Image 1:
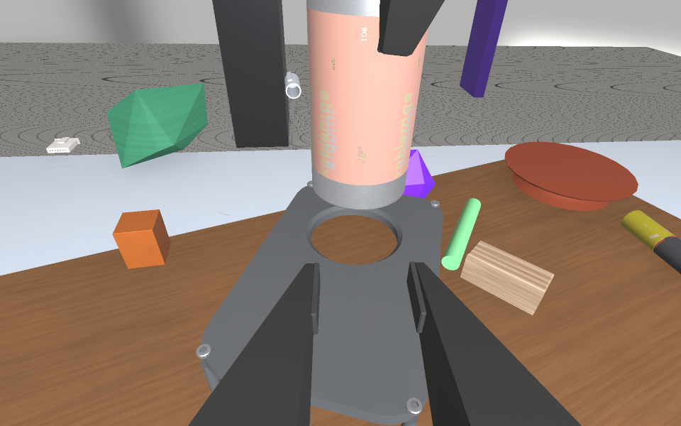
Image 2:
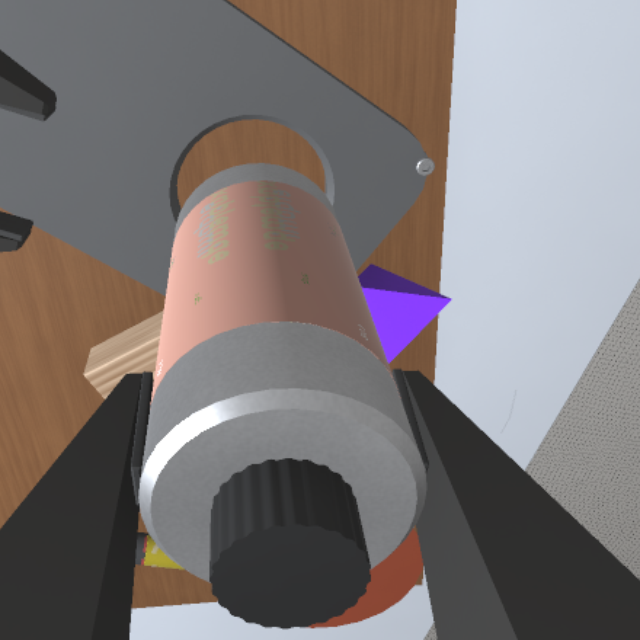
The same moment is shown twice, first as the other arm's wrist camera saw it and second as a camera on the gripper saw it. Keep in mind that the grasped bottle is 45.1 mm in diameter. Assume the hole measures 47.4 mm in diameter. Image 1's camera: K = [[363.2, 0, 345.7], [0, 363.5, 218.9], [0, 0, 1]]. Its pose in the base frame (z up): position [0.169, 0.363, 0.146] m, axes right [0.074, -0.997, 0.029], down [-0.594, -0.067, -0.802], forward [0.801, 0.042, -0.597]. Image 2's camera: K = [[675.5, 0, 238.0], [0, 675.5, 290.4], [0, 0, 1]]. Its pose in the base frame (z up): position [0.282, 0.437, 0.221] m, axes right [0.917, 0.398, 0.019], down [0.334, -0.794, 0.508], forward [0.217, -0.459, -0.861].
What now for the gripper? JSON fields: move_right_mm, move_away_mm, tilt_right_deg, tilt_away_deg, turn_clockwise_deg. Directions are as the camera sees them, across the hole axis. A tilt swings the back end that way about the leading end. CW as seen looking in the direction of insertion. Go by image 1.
{"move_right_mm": -0.7, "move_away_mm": -0.6, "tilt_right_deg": 0, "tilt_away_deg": 0, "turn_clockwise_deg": 0}
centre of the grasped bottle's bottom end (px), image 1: [358, 186]
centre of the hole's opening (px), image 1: [354, 231]
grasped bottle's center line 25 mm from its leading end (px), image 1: [361, 139]
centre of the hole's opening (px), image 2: [252, 196]
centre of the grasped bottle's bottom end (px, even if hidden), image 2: [256, 238]
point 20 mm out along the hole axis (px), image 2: [254, 223]
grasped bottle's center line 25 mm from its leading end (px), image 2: [261, 283]
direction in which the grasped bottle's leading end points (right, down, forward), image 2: [-0.02, -0.51, 0.86]
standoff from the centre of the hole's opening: 27.8 mm
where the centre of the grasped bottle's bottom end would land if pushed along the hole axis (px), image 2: [252, 199]
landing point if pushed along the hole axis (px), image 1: [355, 230]
